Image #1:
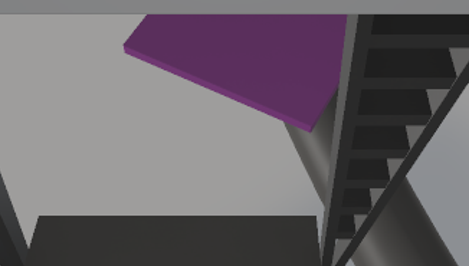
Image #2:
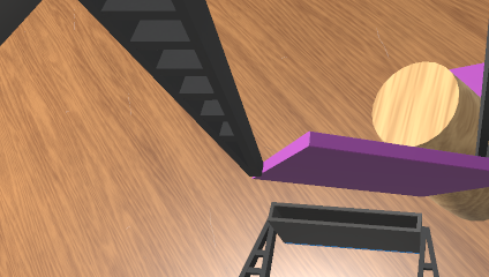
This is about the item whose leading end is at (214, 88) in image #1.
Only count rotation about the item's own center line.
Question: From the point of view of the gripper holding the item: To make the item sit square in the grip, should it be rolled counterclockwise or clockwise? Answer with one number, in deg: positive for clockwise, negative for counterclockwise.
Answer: -4

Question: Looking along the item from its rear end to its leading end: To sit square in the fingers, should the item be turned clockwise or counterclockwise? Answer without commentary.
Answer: counterclockwise

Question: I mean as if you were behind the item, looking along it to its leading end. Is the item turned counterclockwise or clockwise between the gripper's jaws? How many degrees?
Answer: clockwise, 4°

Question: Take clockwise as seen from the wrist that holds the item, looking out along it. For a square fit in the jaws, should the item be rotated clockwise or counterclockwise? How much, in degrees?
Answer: counterclockwise, 4°

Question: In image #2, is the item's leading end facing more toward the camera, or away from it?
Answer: away
